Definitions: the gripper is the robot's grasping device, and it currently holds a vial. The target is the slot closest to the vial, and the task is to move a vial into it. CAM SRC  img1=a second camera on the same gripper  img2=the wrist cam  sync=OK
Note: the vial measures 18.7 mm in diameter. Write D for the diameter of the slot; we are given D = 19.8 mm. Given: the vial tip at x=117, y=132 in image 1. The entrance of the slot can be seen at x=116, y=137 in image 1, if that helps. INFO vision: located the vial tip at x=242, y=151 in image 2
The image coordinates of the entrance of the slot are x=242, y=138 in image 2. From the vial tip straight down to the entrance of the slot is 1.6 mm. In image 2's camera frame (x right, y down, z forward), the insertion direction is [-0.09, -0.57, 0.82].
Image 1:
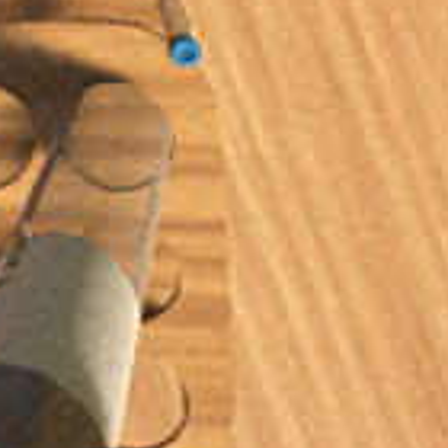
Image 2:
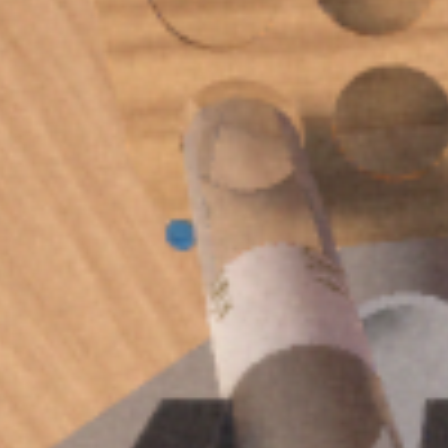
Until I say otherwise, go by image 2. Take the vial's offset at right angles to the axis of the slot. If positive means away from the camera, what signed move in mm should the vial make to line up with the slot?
-1.5 mm

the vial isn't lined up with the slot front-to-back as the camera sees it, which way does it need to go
forward, toward the camera

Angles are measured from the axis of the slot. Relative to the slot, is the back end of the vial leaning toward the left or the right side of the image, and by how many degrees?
Toward the right side, 9 degrees

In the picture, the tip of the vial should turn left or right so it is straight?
right

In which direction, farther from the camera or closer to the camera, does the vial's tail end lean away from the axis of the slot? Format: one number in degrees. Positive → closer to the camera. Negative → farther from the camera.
4

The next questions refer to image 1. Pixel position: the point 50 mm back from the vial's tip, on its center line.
x=68, y=288

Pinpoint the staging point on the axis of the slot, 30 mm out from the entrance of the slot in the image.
x=125, y=220

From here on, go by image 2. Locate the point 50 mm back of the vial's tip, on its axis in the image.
x=277, y=294

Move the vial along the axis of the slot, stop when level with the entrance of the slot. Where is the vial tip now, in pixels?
x=243, y=147

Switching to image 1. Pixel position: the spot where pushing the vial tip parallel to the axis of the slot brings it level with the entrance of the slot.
x=117, y=128

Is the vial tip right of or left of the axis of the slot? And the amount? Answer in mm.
Right, 0.2 mm
